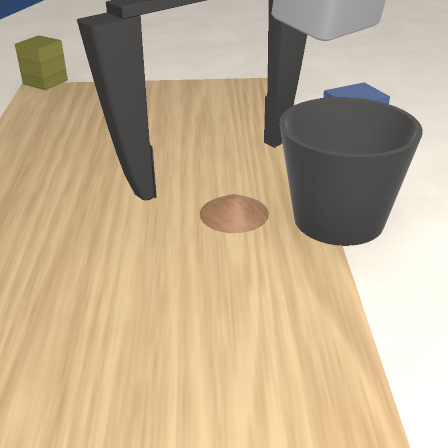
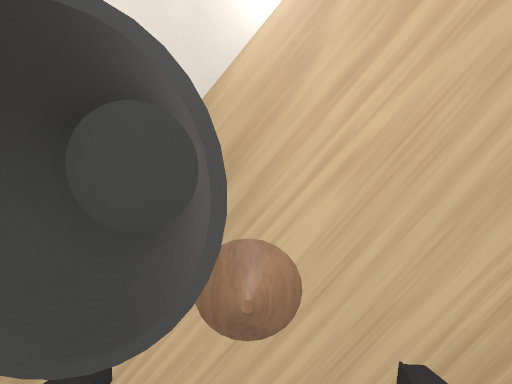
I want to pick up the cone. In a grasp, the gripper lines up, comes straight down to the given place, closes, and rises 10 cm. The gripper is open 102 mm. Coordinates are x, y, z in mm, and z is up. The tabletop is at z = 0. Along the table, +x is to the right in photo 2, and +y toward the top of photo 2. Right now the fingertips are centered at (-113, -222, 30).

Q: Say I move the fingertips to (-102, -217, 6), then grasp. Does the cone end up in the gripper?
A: No

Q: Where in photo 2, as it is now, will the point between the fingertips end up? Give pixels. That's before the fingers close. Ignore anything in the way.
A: (279, 321)

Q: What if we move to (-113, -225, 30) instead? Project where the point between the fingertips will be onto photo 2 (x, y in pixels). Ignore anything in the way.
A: (255, 378)

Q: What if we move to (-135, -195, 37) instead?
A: (188, 309)

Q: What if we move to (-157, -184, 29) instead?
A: (126, 270)
